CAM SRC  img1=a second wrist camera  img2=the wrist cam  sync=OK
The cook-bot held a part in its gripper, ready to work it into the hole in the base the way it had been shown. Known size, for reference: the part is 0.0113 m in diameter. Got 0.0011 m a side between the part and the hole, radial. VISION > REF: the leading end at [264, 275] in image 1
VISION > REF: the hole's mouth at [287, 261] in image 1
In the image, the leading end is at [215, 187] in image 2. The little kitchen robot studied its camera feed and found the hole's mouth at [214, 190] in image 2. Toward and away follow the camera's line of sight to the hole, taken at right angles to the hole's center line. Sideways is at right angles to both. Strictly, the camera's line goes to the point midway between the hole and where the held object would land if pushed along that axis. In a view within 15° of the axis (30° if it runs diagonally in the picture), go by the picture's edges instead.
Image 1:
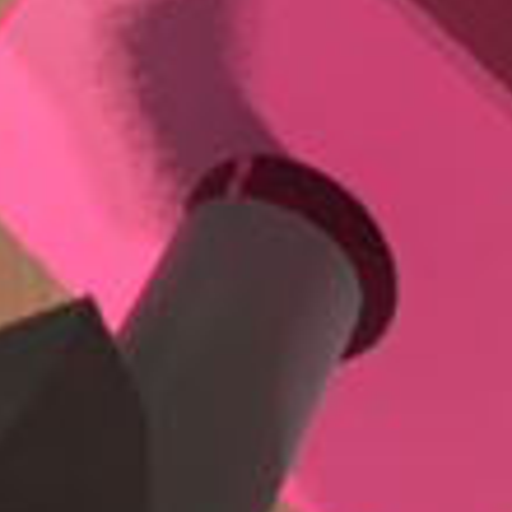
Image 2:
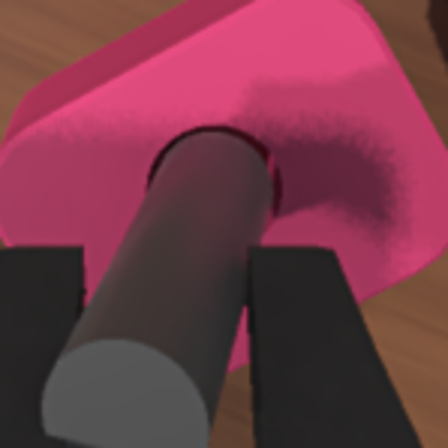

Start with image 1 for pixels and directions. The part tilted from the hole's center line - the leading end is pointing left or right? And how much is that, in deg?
Left, 10°
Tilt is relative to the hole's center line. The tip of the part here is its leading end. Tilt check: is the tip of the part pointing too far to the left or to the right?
left
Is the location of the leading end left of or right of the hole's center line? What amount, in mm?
0 mm
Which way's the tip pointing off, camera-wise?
Toward the camera.
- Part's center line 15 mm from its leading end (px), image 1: [156, 489]
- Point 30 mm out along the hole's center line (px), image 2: [232, 368]
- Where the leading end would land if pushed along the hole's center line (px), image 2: [214, 182]
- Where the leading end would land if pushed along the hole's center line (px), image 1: [275, 262]
